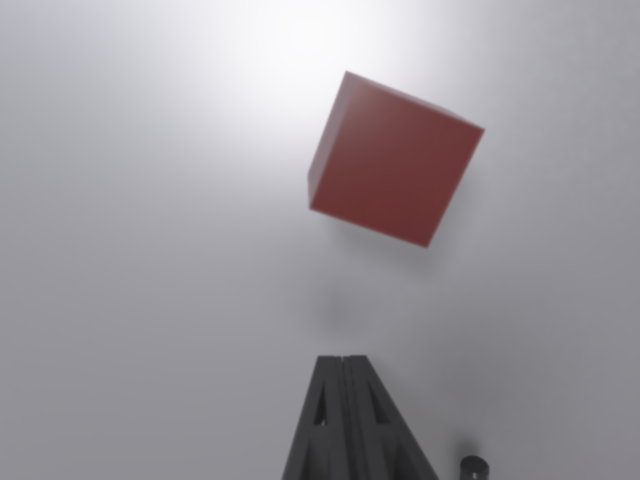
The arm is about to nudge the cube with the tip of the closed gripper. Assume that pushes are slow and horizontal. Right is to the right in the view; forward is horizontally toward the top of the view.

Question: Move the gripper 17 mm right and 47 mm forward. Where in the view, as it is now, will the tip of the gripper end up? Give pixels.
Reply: [419, 196]

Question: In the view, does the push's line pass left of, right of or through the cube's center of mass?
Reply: Right of it

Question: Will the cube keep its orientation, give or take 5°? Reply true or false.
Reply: false
